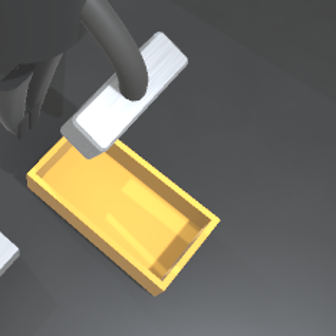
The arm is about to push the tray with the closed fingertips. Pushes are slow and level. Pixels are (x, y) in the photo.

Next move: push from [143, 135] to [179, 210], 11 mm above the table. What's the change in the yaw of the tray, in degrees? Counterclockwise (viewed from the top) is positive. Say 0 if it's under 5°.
-17
